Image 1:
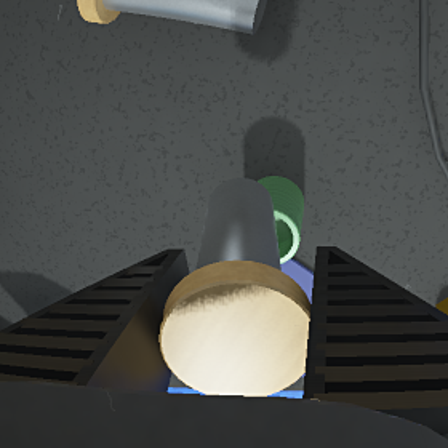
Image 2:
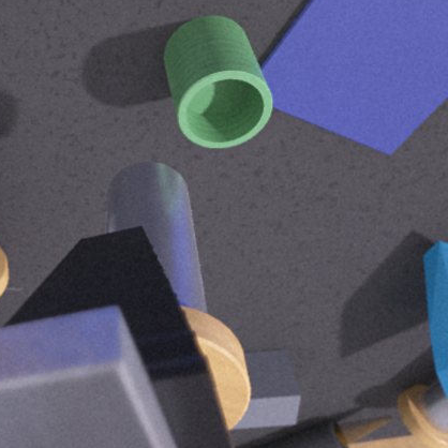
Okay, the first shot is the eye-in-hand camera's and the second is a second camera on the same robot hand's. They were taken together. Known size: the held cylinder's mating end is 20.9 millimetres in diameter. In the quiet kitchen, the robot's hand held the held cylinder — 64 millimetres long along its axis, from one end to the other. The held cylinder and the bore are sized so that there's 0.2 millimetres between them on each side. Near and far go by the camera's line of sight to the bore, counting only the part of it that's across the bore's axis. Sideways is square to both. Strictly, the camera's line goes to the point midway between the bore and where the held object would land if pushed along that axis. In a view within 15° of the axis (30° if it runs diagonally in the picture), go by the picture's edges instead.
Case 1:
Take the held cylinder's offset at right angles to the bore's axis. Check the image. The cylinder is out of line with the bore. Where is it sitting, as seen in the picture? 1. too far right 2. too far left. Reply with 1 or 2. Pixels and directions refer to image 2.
2

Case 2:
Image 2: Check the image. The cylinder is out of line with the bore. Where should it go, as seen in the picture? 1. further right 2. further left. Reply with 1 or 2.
1

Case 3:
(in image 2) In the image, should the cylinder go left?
No

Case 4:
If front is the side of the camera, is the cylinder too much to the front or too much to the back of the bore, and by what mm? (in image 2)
Too much to the back, 3.3 mm.

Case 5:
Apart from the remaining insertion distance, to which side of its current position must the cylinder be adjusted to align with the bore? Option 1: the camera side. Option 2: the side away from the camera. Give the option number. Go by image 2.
1

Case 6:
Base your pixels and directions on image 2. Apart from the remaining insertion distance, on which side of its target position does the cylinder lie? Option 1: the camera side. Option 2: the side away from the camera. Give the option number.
2

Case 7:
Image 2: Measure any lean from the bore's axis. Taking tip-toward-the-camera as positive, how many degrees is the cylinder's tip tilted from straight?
-9.7 degrees

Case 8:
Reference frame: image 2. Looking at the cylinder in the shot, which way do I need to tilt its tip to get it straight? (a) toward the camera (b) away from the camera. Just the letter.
a

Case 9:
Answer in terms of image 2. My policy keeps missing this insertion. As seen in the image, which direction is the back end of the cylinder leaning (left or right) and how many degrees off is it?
Left, 1.6 degrees

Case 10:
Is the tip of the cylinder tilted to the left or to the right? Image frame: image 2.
The tip is tilted to the right.
